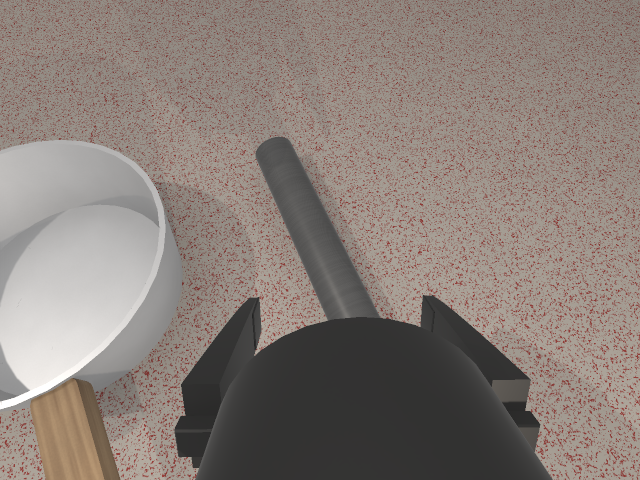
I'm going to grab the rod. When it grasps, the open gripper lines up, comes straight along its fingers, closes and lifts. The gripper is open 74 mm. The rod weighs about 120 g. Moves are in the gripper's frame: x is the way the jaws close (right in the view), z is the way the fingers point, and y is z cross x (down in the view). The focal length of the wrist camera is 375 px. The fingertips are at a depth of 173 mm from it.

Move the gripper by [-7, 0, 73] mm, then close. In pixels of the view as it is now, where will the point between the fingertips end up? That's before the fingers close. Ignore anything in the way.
[323, 258]

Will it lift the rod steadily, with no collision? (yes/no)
no

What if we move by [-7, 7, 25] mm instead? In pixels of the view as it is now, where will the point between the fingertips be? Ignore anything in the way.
[325, 302]

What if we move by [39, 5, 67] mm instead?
[395, 268]
